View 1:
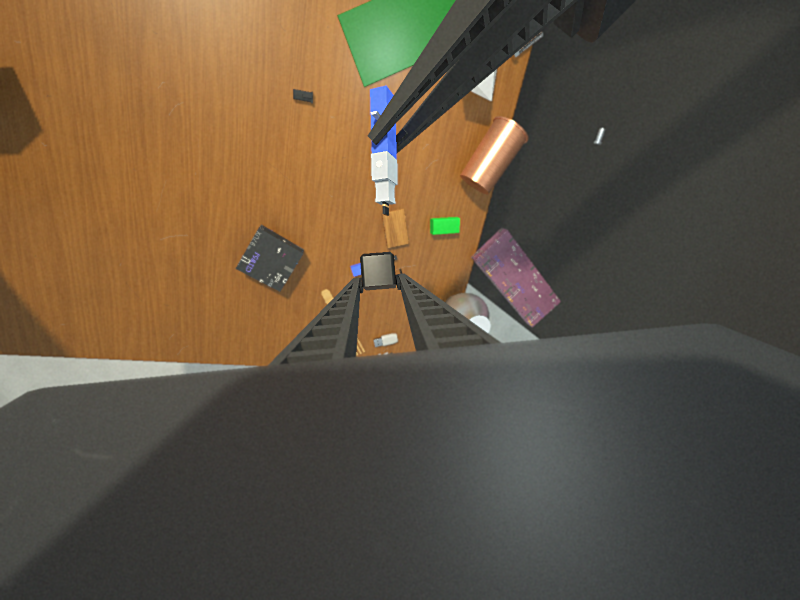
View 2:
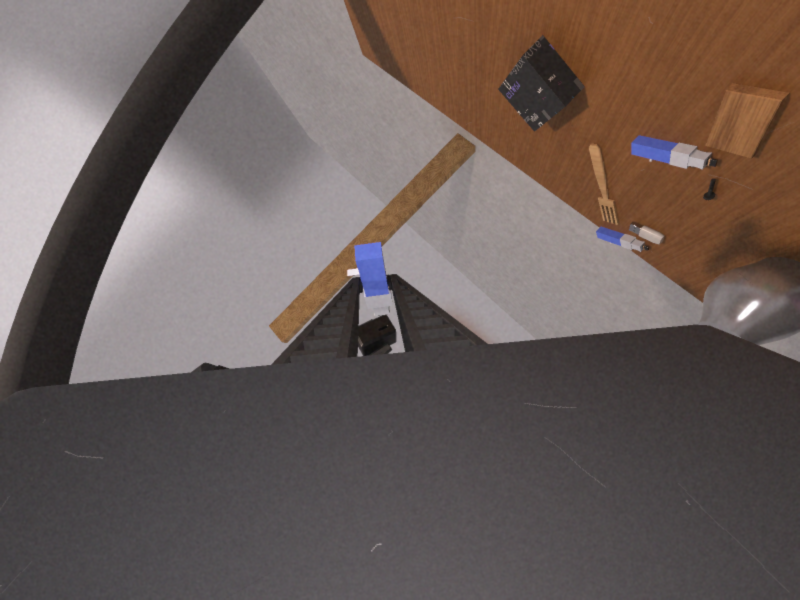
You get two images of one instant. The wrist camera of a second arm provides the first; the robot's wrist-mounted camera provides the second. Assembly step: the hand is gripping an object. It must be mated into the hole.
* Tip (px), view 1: (385, 214)
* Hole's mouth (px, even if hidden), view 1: (382, 258)
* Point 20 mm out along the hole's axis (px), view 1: (379, 220)
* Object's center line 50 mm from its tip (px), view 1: (383, 117)
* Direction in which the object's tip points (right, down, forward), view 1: [0.02, 1.00, 0.07]
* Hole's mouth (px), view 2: (383, 327)
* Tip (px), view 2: (382, 314)
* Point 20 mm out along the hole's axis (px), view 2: (381, 311)
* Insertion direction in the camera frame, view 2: [0.02, 0.57, 0.82]
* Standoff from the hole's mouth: 23 mm
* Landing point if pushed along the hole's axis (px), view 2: (384, 332)
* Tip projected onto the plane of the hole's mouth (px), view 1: (389, 257)
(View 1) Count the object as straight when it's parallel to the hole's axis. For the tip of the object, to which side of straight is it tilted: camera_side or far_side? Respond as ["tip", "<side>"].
["tip", "far_side"]
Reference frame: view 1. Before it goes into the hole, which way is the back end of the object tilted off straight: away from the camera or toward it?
The back end is tilted 6° toward the camera.
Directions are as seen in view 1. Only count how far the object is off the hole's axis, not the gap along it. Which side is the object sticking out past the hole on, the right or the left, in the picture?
right
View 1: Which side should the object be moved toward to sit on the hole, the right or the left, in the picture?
left
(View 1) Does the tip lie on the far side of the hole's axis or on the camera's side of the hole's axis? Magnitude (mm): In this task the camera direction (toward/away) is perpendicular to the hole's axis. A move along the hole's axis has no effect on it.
Camera's side, 1 mm
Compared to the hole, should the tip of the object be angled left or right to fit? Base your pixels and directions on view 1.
Right.
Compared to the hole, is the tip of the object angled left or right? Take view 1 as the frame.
Left.
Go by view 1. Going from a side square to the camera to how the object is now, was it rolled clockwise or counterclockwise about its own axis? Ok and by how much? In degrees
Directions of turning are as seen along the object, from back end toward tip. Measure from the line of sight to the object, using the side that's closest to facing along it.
Unclear from this view: probably between 36° clockwise and 4° counterclockwise. A closer look or another angle would help.
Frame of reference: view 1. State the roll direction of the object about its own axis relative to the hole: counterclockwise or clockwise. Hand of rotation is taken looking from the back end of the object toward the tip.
Clockwise
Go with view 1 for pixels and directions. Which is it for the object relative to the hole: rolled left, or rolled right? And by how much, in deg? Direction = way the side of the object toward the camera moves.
Left, 22°
